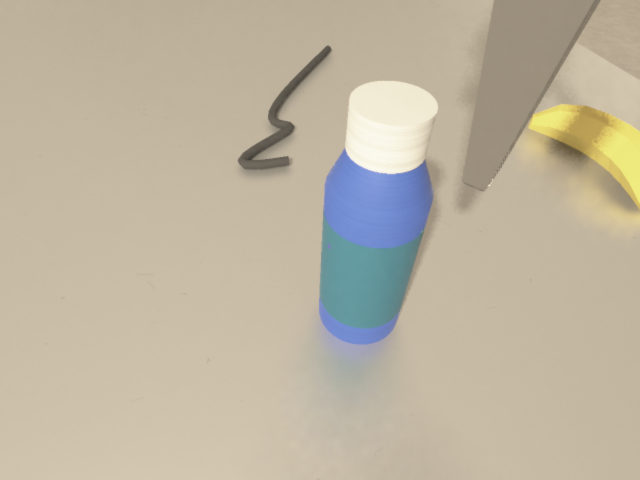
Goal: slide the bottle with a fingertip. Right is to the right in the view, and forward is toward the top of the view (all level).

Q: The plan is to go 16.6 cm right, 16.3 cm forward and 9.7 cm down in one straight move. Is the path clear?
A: No.
